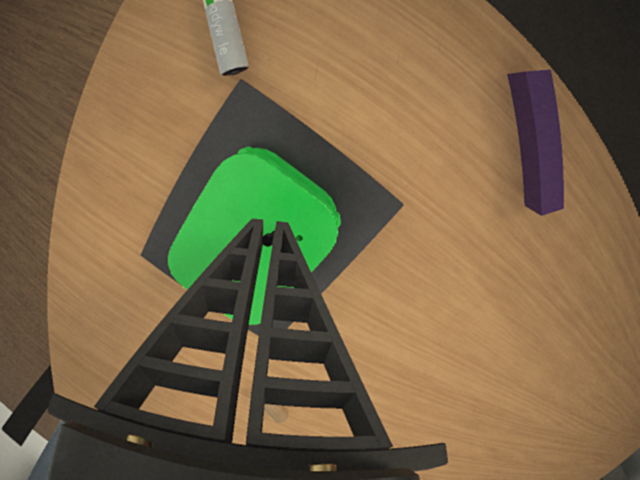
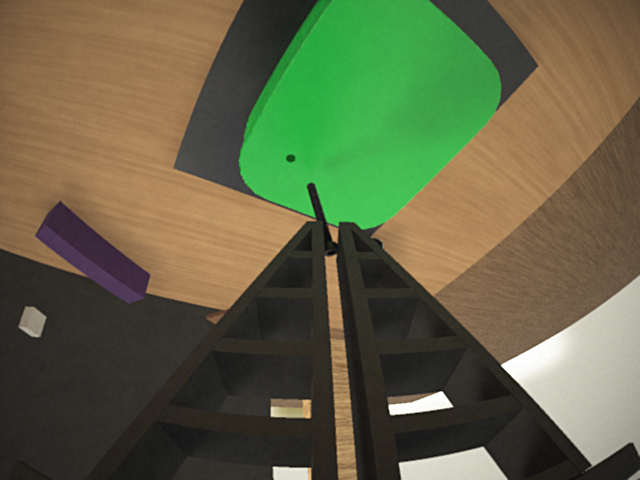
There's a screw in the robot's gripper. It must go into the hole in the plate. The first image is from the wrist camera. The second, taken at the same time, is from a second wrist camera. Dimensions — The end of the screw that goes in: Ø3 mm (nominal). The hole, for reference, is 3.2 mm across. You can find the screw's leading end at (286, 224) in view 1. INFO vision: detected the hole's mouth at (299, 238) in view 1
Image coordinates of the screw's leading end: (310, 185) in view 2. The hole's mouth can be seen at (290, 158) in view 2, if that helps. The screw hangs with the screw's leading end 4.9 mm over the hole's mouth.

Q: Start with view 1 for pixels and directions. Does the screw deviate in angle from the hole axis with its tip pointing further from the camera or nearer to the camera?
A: Further
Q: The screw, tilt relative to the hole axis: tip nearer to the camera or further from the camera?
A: Further
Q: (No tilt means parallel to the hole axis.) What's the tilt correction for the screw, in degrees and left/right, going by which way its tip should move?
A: 10° left
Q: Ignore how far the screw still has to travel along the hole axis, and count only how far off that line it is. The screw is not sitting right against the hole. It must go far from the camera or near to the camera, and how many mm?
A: Far from the camera, by 6.5 mm.
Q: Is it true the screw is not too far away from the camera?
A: Yes
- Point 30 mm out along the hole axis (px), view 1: (292, 270)
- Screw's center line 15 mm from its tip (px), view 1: (276, 233)
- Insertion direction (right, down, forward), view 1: [0.05, -0.40, 0.91]
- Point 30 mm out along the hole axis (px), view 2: (293, 226)
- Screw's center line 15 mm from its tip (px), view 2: (321, 221)
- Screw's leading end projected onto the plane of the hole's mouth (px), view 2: (309, 176)
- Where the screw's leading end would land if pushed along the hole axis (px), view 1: (287, 221)
